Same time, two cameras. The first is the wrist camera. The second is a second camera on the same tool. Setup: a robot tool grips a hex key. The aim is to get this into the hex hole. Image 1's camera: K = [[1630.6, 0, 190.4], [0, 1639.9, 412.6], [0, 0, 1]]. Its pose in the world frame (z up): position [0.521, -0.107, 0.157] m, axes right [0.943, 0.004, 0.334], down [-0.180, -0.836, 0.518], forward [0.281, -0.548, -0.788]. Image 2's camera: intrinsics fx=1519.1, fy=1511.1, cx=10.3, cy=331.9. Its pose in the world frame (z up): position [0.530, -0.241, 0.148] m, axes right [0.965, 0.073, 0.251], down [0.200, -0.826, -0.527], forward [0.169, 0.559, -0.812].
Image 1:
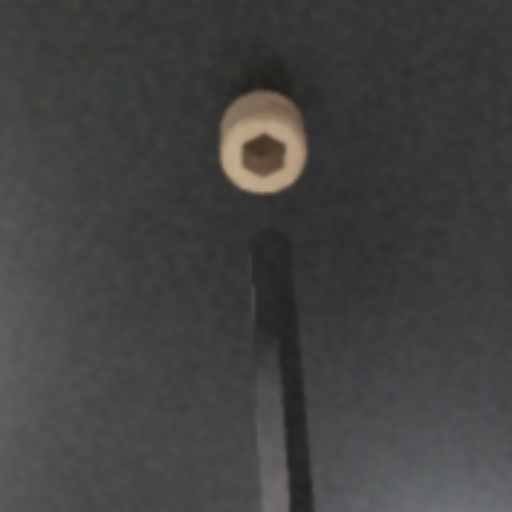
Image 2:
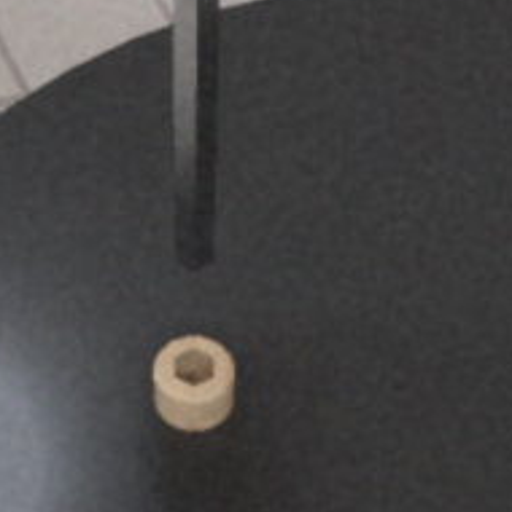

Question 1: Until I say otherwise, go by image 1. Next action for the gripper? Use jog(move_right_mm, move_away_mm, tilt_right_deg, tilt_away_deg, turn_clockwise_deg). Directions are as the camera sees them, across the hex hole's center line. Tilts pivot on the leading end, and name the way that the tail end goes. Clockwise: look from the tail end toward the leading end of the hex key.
jog(0.0, 0.0, 0, 0, 0)
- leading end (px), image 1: [269, 246]
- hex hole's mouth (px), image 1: [263, 155]
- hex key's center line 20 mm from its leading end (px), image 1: [279, 387]
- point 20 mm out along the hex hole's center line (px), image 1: [271, 267]
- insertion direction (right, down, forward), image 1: [0.01, -0.55, 0.84]
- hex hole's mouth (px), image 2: [194, 367]
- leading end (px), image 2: [194, 255]
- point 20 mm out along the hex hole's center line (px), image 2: [194, 231]
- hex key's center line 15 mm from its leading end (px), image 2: [195, 133]
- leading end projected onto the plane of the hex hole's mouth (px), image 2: [194, 366]
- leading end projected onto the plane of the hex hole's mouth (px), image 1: [263, 155]
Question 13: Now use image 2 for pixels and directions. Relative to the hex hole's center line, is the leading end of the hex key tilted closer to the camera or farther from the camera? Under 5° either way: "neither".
neither
